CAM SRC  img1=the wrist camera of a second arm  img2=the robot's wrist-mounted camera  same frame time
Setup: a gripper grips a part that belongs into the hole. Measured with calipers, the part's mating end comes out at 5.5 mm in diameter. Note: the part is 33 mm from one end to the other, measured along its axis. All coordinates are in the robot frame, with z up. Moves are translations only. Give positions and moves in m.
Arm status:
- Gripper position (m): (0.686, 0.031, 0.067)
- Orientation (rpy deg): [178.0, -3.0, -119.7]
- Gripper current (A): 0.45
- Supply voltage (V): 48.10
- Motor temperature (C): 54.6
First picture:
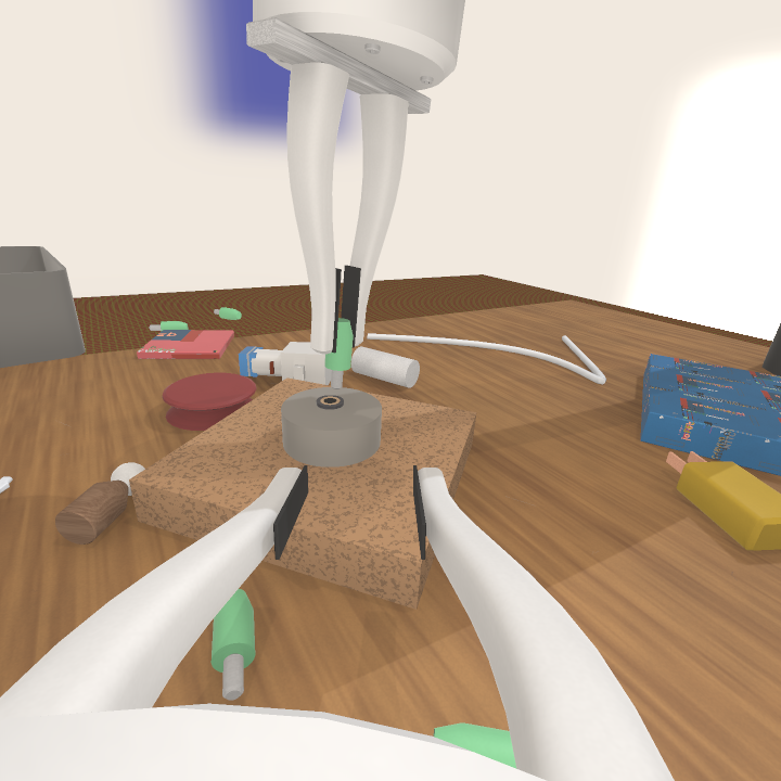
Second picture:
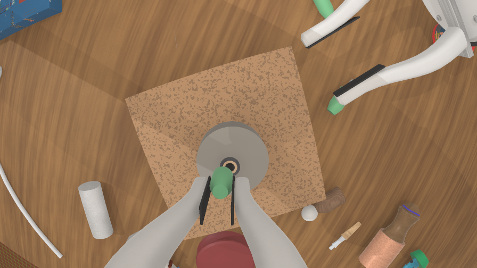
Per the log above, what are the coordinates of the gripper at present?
(0.686, 0.031, 0.067)
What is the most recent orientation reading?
[178.0, -3.0, -119.7]
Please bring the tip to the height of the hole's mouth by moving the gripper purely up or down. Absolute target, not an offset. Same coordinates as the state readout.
(0.686, 0.031, 0.061)
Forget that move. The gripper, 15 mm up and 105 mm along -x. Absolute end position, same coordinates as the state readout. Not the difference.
(0.581, 0.031, 0.082)
